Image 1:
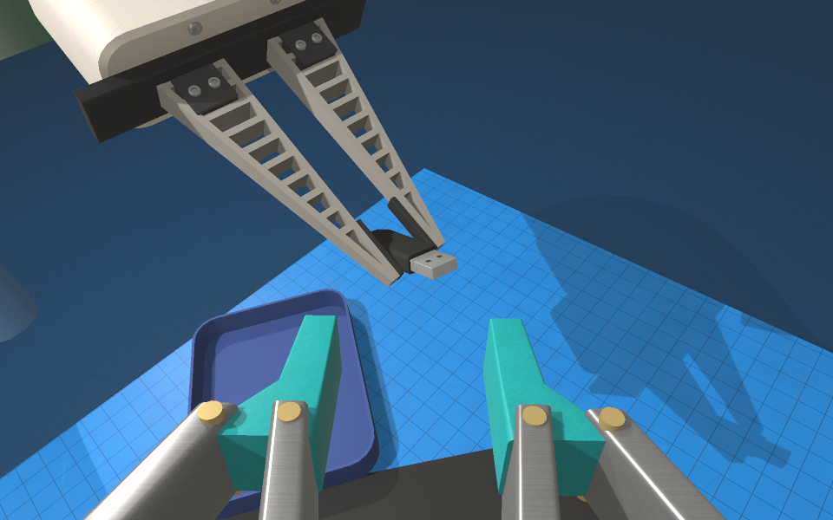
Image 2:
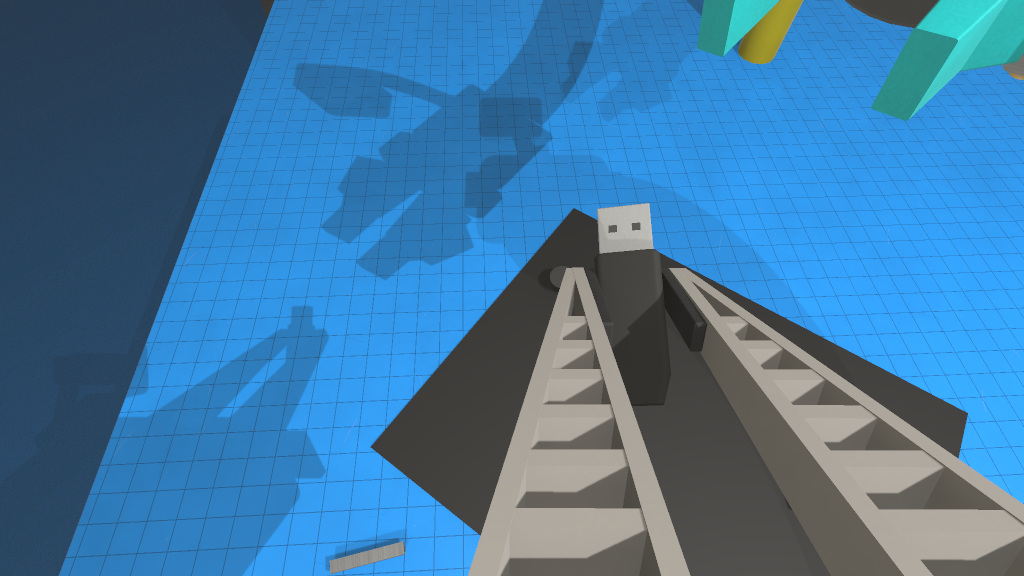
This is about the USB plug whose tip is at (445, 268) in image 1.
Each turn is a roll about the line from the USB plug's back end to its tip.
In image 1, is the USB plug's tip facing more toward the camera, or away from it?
toward
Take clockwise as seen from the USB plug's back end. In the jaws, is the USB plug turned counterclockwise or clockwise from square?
counterclockwise
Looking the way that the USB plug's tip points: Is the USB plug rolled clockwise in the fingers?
no
